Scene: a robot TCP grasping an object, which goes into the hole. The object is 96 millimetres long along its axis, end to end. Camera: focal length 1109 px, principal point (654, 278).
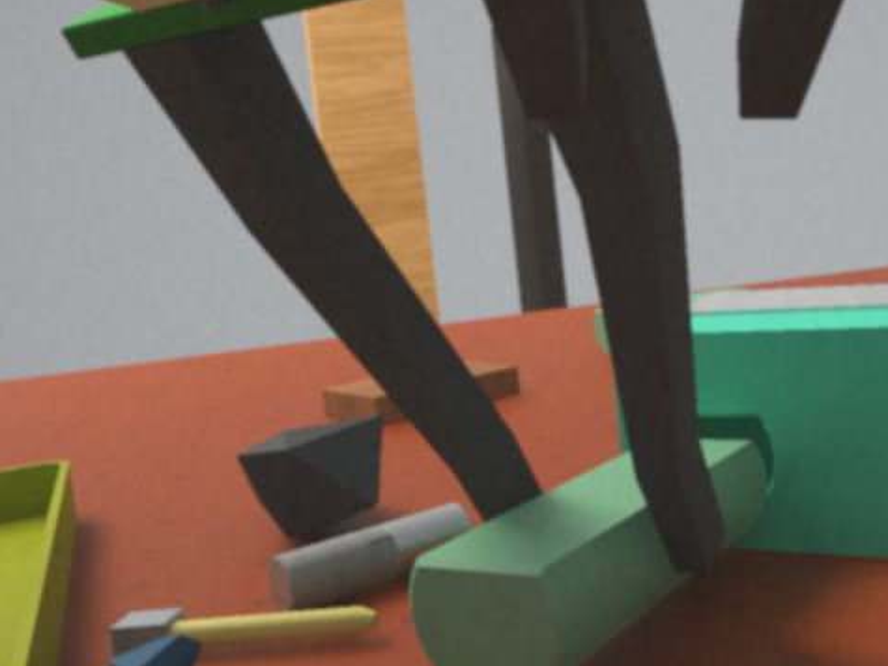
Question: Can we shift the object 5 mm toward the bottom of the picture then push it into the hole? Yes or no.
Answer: No. That move goes the wrong way. Shift the object 5 mm toward the top of the picture. Then guide it straight in.
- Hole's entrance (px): (708, 455)
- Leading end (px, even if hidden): (706, 476)
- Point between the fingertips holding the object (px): (612, 544)
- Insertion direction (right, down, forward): [0.44, -0.12, 0.89]
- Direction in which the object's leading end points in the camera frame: [0.45, -0.10, 0.89]
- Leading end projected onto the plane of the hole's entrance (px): (710, 473)
